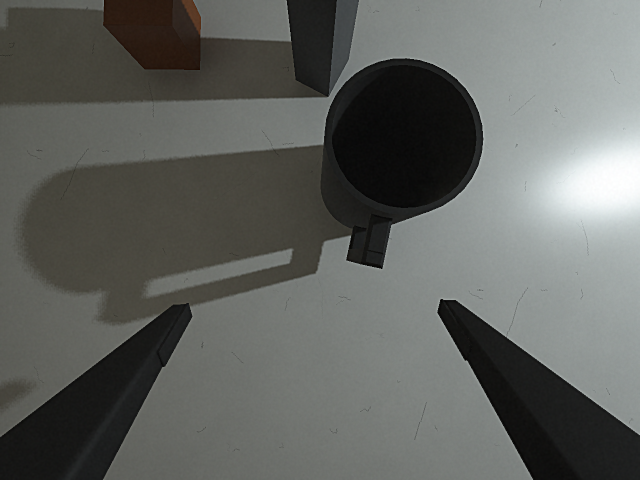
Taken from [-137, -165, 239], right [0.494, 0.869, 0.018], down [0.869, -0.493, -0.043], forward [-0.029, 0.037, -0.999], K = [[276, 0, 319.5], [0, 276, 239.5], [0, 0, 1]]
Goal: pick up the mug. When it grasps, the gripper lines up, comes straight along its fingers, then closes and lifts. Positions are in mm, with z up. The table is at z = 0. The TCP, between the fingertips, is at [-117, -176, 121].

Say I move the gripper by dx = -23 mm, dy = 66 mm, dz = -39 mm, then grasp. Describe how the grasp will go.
It's held firmly, and lifts cleanly.

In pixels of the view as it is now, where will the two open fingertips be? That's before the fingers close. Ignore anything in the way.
[304, 201] and [485, 199]

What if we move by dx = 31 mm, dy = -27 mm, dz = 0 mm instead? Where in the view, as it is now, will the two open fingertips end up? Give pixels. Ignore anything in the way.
[168, 408] and [421, 402]

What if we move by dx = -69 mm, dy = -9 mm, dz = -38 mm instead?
[147, 195] and [333, 193]

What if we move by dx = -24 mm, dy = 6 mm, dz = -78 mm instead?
[232, 252] and [380, 250]

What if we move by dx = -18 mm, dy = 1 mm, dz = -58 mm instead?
[220, 263] and [385, 261]

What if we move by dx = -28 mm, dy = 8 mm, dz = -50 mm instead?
[217, 244] and [390, 242]

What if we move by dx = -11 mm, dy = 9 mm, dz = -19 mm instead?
[214, 271] and [425, 268]

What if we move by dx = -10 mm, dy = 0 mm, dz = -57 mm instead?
[224, 277] and [390, 274]

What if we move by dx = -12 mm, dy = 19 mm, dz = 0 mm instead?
[217, 262] and [462, 258]
